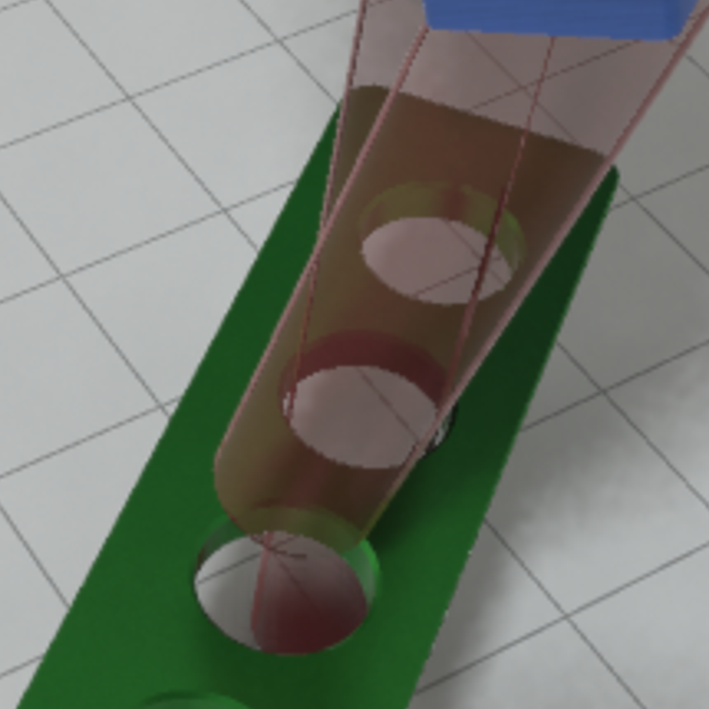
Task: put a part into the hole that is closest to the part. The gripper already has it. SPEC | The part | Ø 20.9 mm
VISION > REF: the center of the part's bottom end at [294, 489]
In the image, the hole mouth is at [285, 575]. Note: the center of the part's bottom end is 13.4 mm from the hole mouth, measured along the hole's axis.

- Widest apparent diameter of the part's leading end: 154 px
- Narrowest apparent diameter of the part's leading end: 123 px
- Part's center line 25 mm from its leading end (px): [365, 364]
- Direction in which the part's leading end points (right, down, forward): [-0.20, 0.42, 0.88]
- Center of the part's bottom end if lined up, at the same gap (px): [298, 511]
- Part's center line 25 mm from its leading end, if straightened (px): [321, 347]
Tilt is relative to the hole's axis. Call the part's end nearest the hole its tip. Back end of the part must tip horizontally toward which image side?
Left
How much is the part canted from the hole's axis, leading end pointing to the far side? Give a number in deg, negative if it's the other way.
2
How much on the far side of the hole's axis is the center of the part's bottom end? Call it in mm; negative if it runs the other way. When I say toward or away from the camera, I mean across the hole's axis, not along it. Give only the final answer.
3
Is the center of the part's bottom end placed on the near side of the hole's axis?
No
